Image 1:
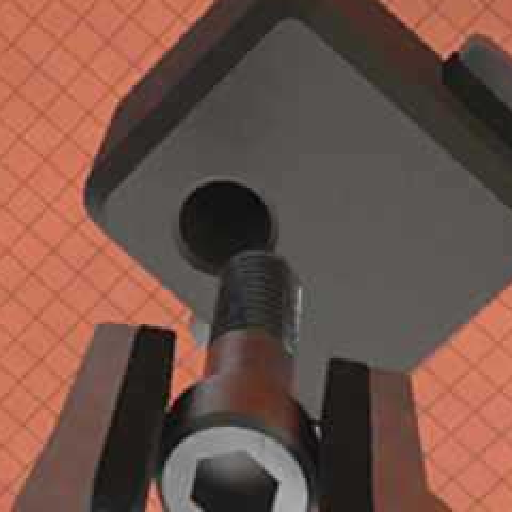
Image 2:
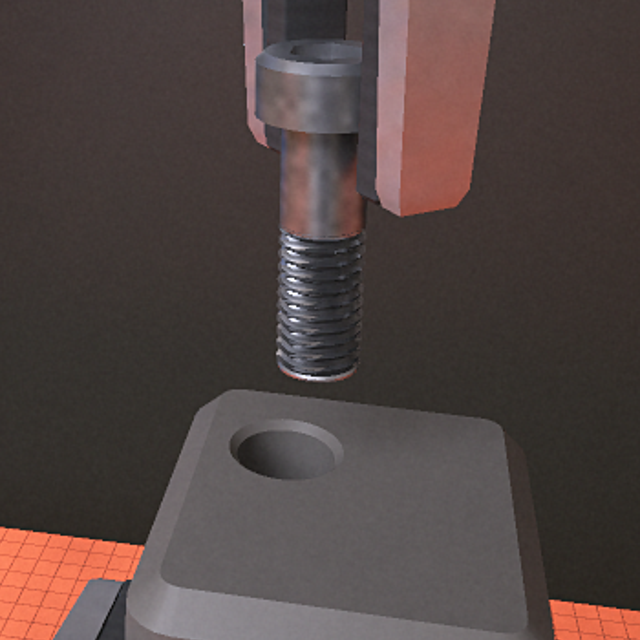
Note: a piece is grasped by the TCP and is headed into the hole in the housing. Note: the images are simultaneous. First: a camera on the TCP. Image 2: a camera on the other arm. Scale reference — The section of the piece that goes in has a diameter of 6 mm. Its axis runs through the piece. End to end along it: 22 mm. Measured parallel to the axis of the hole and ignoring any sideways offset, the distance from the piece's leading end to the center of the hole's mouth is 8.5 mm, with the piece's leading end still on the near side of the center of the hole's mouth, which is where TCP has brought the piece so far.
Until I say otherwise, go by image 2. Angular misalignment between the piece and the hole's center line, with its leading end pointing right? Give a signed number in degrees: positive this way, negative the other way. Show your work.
Leading end at [318, 364]
20 mm back along its center line: [327, 85]
If it were straight, that would be at [343, 85]
The difference has a component of 15.6 px left
At about 15.64 px/mm, that's 15.6 / 15.64 = 1.0 mm
Its tail end leans asin(1.0 / 20) = 3° that way, so its leading end points right
=> +3
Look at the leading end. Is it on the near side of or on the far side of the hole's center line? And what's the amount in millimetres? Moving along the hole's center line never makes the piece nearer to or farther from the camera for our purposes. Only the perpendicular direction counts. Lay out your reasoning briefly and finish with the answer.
Image 2: leading end at [318, 364], hole at [286, 448]
Image 1: leading end at [259, 284], hole at [224, 227]
Let g be the gap along the axis, d the offset away from image 2's camera, and s the offset to the right in image 2
s ≈ 1.8 mm
In image 2 it looks 5.9 mm out along the axis: 0.86 g + 0.52 d - 0.01 s = 5.9
In image 1 it looks 3.1 mm across the axis (right is positive): -0.85 d + 0.52 s = 3.1
Solving: g = 8.4 mm, d = -2.5 mm
=> Near side, 2.5 mm
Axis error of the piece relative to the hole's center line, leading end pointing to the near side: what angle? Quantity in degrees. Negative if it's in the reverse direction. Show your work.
If it were straight, the piece would be seen about 63° from end-on
It's seen about 63° from end-on
Its tail end leans 63 - 63 = 0°
=> 0
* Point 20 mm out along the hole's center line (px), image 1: [204, 365]
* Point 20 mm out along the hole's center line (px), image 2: [306, 196]
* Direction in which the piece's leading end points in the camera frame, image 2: [-0.01, 0.94, 0.35]
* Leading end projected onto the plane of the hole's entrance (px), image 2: [308, 468]
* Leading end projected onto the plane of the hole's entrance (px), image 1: [263, 231]
